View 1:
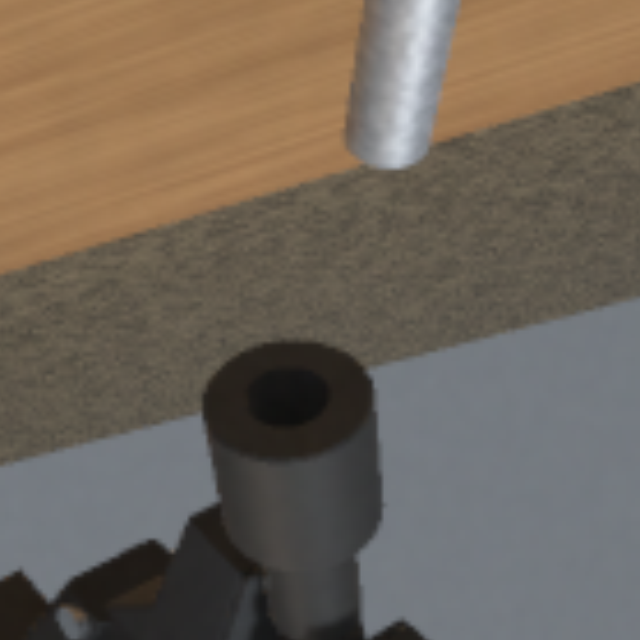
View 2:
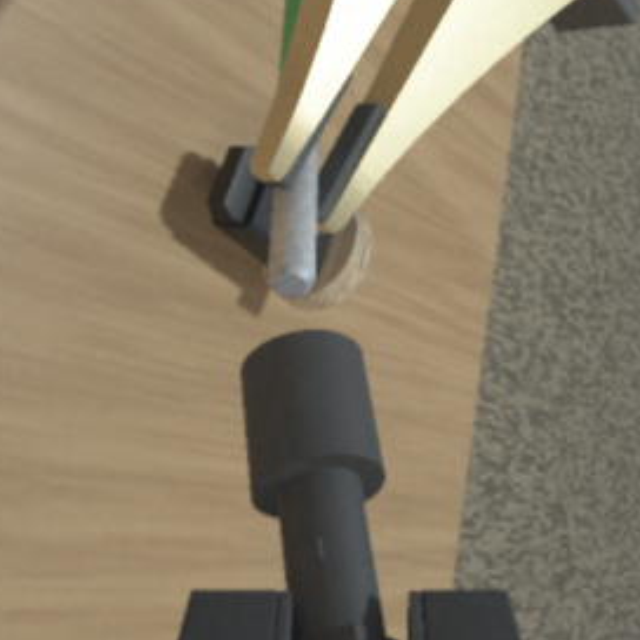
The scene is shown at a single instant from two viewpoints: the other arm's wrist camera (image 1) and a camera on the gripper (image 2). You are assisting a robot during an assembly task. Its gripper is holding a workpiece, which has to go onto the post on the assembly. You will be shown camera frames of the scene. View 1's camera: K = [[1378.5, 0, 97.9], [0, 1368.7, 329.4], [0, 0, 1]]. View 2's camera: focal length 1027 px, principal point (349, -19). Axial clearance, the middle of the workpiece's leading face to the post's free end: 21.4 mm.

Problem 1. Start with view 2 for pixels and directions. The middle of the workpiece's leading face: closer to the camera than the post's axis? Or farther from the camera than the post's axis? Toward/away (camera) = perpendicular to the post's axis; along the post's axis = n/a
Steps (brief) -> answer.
View 2: leading end at (301, 363), post at (290, 285)
View 1: leading end at (286, 396), post at (384, 150)
Let g be the gap along the axis, d the offset away from view 2's camera, and s the offset to the right in view 2
s ≈ 2.0 mm
In view 2 it looks 9.3 mm out along the axis: 0.76 g + 0.65 d - 0.01 s = 9.3
In view 1 it looks 23.0 mm out along the axis: 0.8 g - 0.49 d + 0.35 s = 23.0
Solving: g = 21.4 mm, d = -10.6 mm
=> closer

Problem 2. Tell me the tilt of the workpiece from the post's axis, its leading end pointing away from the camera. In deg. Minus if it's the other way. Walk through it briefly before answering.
If it were straight, the workpiece would be seen about 53° from end-on
It's seen about 60° from end-on
Its rear end leans 60 - 53 = 7° farther from the camera, so its leading end points closer to the camera
=> -7

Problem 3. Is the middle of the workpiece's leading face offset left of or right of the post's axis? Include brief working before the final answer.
Leading end at (301, 363), post at (290, 285)
Gap along the axis ≈ 21.4 mm
Pushed straight on, it lands at (306, 235)
Its miss has a component of 13.7 px right
Scale that way ≈ 6.87 px/mm
Offset = 13.7 / 6.87 = 2.0 mm
=> right

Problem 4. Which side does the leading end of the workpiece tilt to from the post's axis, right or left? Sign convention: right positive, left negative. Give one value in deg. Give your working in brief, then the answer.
Leading end at (301, 363)
30 mm back along its center line: (337, 628)
If it were straight, that would be at (292, 617)
The difference has a component of 46.8 px right
At about 9.82 px/mm, that's 46.8 / 9.82 = 4.8 mm
Its rear end leans asin(4.8 / 30) = 9° that way, so its leading end points left
=> -9

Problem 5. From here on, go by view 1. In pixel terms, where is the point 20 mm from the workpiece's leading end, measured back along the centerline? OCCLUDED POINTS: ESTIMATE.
(305, 535)

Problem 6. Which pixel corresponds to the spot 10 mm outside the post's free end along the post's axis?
(367, 240)

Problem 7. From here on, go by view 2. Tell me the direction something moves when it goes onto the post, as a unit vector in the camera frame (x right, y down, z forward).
[-0.01, -0.54, 0.84]

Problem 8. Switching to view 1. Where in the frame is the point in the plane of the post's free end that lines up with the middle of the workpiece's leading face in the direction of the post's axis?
(312, 216)

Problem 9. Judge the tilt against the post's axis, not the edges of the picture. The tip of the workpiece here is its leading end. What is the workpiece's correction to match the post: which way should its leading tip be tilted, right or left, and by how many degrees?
Right, 11 degrees

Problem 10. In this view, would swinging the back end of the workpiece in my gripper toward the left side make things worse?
No
